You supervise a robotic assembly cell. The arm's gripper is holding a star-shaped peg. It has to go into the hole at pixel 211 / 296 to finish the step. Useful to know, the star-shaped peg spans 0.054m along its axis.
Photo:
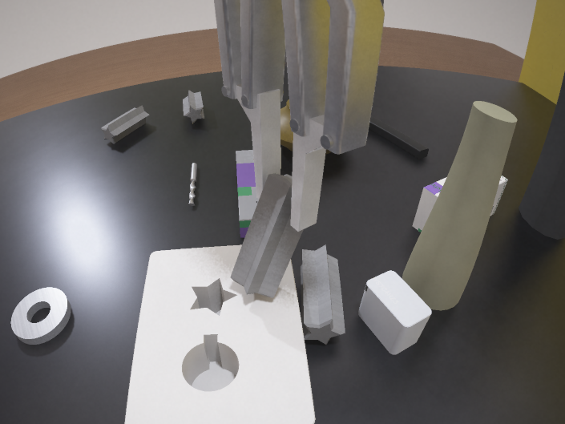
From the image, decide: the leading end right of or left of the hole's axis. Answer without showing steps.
Right
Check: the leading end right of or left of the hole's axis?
Right
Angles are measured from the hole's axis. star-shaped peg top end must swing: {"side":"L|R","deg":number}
{"side":"L","deg":23}
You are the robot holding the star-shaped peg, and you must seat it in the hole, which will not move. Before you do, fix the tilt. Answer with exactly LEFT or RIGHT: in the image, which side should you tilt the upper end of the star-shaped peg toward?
LEFT
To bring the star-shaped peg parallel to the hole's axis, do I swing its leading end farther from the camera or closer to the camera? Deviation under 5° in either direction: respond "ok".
Farther
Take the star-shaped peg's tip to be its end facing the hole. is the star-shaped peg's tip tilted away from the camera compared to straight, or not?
no
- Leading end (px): [253, 286]
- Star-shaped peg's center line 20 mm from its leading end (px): [267, 250]
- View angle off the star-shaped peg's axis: 63°
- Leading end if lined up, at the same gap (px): [210, 290]
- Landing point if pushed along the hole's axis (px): [253, 293]
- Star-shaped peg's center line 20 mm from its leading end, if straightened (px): [251, 256]
